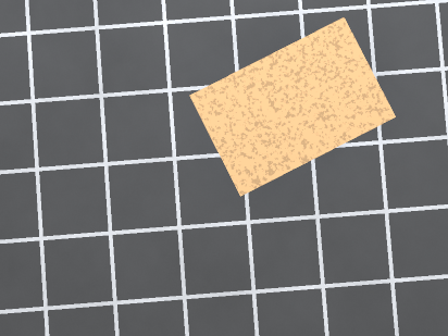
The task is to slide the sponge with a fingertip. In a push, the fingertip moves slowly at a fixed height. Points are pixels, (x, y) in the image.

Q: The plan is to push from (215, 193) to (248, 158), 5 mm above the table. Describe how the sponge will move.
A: It slides along with almost no turn.
